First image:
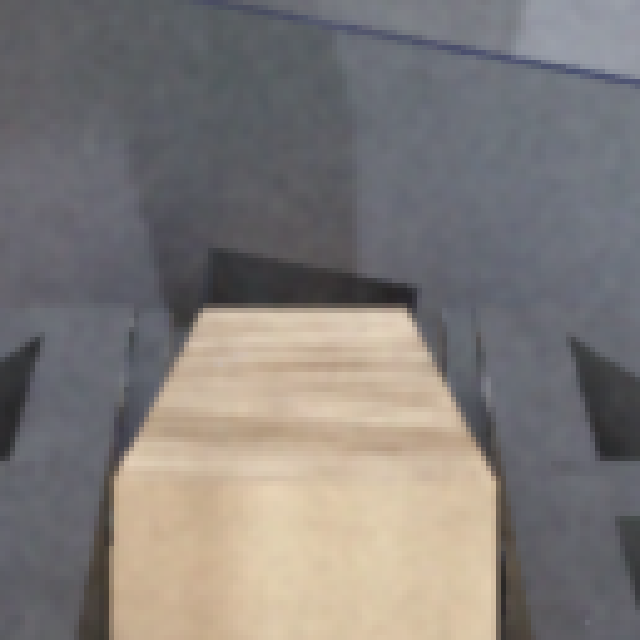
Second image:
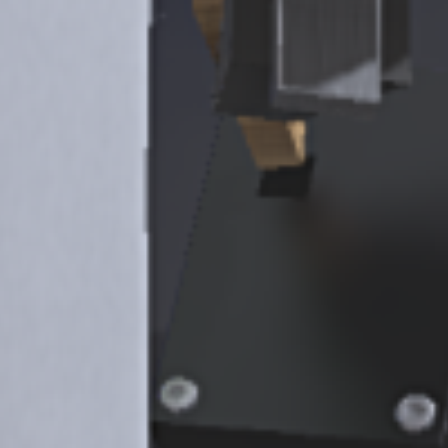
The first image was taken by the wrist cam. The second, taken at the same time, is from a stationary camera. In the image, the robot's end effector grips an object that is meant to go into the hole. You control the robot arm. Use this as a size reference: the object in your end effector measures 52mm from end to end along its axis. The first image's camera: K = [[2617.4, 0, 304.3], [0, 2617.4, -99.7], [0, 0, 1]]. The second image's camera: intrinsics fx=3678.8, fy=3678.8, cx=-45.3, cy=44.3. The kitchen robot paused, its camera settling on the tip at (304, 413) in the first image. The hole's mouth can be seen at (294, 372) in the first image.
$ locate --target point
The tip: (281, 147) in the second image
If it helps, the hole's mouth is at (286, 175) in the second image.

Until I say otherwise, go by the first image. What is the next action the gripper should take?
Twist the object 11° clockwise, as seen from its tail end. Move the object 0.9 mm up in the image. Then guide it straight in.
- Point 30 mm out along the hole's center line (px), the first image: (291, 458)
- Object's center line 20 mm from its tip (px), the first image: (304, 479)
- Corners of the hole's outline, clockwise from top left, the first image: (209, 246), (419, 286), (380, 499), (168, 458)
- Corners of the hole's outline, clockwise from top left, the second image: (267, 153), (316, 155), (306, 199), (257, 196)
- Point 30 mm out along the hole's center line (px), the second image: (250, 86)
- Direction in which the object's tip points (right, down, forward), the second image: [0.29, 0.57, 0.77]
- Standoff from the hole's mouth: 8.8 mm
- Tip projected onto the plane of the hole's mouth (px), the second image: (291, 173)
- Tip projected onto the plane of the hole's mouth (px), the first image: (304, 391)

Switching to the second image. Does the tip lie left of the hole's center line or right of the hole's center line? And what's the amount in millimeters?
1.0 mm right
